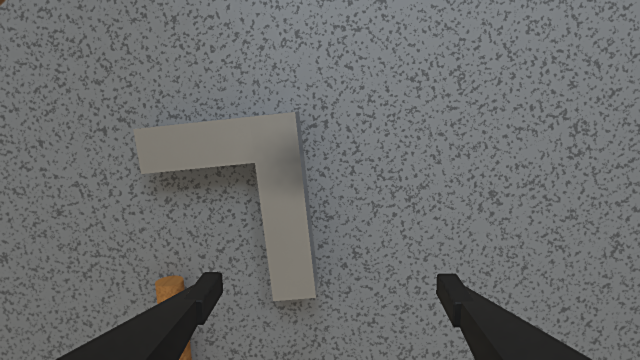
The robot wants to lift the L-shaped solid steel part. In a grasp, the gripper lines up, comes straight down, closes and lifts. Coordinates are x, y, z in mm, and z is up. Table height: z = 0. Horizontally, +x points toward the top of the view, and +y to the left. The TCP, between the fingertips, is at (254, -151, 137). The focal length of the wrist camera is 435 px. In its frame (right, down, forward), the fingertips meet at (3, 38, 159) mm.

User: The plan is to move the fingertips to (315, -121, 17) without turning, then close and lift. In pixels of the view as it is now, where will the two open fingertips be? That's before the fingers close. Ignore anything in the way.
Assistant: (220, 108) and (346, 107)

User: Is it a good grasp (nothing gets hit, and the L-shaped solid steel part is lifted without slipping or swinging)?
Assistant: No.

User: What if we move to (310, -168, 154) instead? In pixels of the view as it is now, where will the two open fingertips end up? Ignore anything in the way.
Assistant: (257, 133) and (516, 131)

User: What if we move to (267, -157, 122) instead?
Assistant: (246, 234) and (444, 234)

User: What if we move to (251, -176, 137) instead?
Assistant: (290, 290) and (505, 292)

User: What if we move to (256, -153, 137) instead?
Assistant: (228, 277) and (442, 278)

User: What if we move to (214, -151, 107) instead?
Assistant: (243, 338) and (416, 340)

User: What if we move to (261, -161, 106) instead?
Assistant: (263, 238) and (443, 238)

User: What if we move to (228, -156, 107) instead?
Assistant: (253, 309) and (428, 311)

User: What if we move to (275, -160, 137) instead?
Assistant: (245, 226) and (464, 226)
